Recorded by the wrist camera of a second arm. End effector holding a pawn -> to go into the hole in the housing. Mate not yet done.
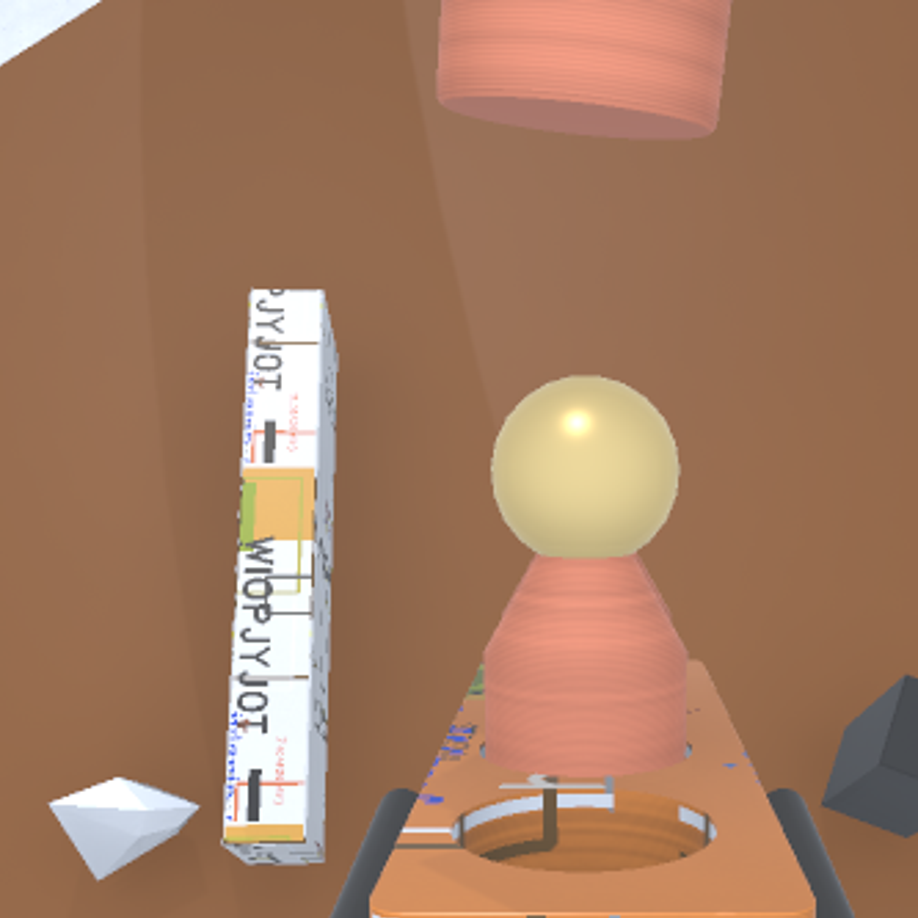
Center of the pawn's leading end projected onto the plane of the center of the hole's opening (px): (578, 826)
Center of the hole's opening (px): (583, 825)
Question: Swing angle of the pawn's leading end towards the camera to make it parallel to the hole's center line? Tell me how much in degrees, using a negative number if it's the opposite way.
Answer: 7
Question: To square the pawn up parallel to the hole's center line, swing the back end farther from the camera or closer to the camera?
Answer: Farther
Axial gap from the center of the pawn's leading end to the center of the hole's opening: 65.5 mm
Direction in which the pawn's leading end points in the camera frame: [-0.10, 0.95, 0.31]
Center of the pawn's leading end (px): (576, 119)
